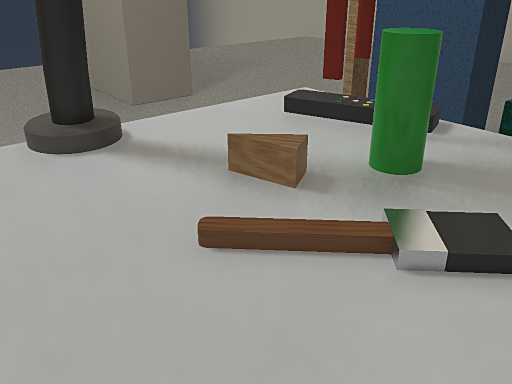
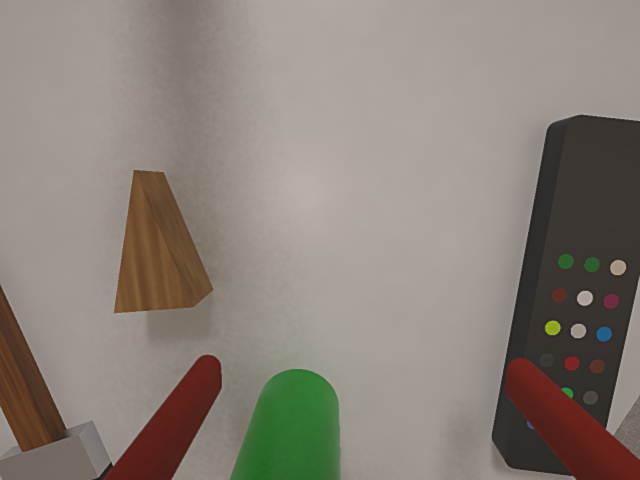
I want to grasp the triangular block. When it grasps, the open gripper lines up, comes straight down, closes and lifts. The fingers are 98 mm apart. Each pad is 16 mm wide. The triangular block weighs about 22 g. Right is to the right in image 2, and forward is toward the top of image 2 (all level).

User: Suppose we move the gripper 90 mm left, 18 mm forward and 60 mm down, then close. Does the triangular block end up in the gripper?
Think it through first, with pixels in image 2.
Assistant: Open fingertips: [71, 282] and [269, 284]
Their height above the table: 14 mm
Way in: clear.
The fingers overlap it by 18 mm from their tips.
Width at the pads: 33 mm
Once gripped, the pads press on it about 15° from head-on.
Weight: about 22 g
Center of mass: [161, 258], 15 mm horizontally from the middle of where it's gripped
The pads can hold that.
Answer: Yes.

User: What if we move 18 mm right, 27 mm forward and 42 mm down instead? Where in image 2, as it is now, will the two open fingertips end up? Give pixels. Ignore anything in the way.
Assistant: [286, 275] and [513, 276]

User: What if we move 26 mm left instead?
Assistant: [148, 374] and [428, 378]

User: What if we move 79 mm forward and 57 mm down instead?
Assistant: [249, 156] and [464, 156]

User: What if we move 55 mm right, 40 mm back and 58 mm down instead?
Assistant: [365, 401] and [567, 405]
